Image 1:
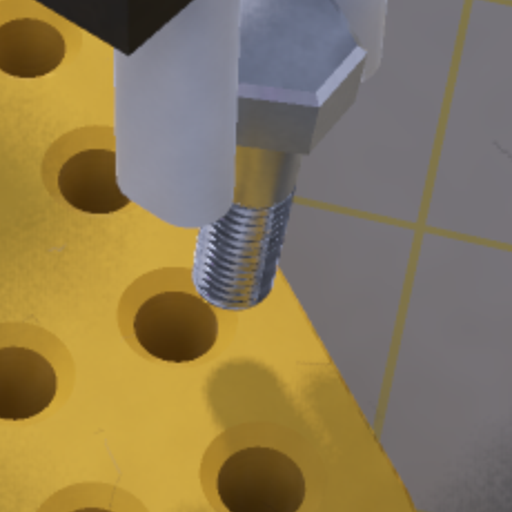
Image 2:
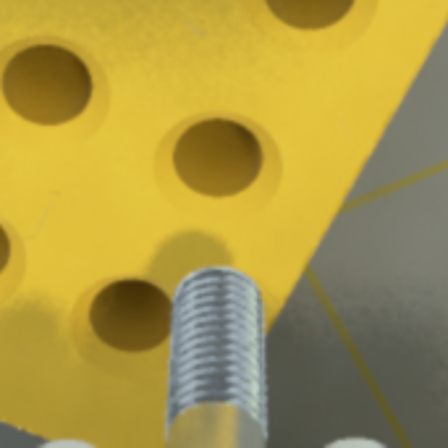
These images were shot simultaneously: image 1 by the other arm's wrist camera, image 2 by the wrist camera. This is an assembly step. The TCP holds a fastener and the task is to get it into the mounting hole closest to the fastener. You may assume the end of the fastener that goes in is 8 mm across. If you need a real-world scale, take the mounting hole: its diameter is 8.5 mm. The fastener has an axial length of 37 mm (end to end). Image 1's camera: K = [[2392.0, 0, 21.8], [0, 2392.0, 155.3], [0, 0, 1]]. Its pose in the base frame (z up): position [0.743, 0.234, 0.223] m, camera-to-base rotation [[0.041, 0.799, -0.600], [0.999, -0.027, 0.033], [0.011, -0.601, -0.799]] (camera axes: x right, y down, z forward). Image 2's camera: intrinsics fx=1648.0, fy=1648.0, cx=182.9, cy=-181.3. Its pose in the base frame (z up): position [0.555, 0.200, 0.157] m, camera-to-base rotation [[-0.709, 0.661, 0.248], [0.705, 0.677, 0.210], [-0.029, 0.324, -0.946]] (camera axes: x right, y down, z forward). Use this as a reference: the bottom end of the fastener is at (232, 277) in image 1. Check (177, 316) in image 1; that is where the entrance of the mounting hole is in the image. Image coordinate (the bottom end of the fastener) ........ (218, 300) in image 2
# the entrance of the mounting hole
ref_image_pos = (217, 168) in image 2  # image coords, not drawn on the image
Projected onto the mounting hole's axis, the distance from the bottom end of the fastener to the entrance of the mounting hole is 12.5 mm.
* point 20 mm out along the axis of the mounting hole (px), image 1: (190, 199)
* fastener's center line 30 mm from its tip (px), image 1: (271, 87)
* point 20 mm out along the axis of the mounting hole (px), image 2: (215, 295)
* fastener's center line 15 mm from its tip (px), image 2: (216, 420)
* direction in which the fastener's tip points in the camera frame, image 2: [0.03, -0.36, 0.93]
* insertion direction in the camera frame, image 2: [0.03, -0.32, 0.95]
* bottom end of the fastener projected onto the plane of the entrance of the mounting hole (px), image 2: (219, 220)
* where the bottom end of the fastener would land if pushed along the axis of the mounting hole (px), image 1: (222, 348)
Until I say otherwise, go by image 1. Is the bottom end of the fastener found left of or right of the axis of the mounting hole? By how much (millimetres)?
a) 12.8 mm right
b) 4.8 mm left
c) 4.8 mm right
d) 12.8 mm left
c
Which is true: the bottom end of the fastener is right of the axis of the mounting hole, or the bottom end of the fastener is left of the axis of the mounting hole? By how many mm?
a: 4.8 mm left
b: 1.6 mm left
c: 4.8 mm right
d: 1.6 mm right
c
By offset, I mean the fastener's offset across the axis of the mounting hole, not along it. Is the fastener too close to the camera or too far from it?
Too close
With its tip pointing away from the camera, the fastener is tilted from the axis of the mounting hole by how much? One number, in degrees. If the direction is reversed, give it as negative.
1
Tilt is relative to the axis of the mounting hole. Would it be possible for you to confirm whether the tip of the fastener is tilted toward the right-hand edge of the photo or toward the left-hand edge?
It is tilted toward the left-hand edge.
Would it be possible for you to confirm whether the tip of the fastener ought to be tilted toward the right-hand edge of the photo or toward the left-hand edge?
It ought to be tilted toward the right-hand edge.
